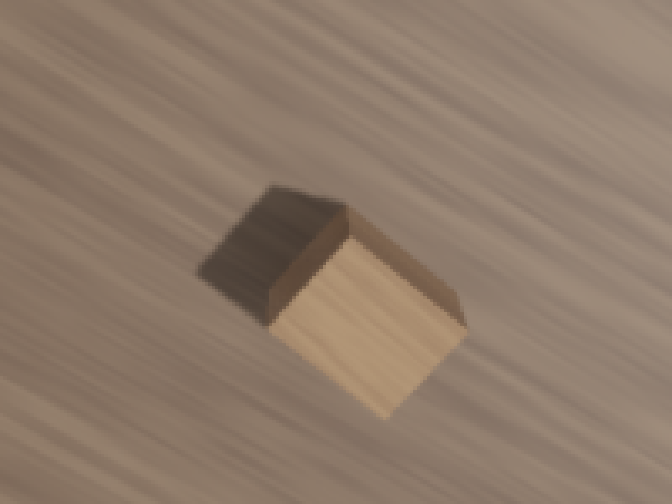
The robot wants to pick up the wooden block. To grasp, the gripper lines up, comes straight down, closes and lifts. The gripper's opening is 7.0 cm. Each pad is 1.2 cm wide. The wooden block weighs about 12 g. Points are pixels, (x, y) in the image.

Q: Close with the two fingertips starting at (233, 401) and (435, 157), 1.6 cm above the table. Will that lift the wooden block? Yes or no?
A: Yes
